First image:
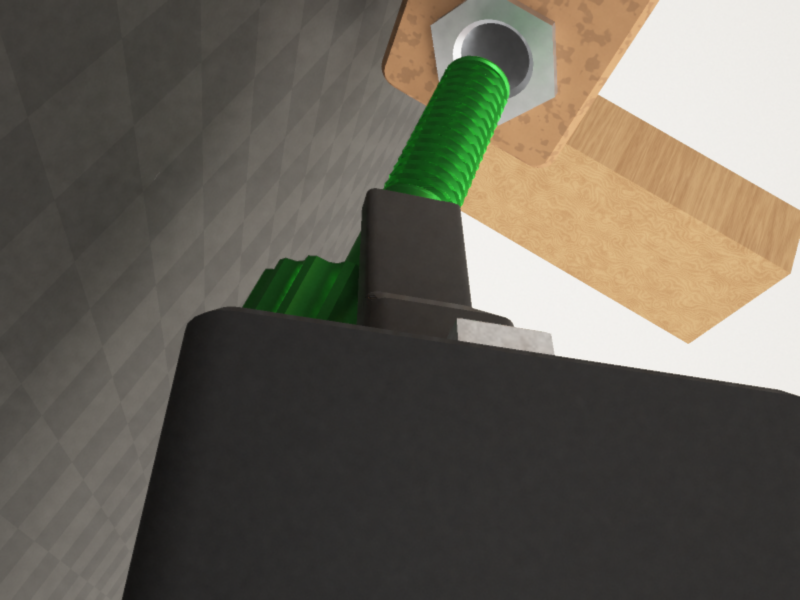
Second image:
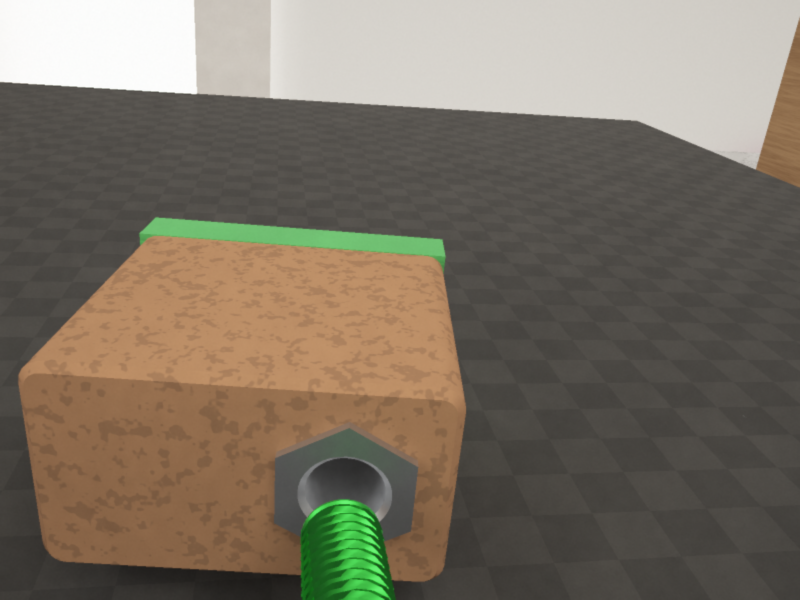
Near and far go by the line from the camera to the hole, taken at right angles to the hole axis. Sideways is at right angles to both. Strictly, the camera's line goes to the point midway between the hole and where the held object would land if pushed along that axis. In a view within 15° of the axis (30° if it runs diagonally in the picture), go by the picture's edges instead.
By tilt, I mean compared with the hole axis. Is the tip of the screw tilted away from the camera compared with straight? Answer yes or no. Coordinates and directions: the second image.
yes
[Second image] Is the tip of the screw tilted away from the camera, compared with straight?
Yes
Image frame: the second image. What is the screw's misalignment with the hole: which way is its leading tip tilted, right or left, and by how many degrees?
Left, 7.2 degrees
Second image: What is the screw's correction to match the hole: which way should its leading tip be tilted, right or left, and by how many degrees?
Right, 7.2 degrees
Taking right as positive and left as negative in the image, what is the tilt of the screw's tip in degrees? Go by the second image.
-7.2°
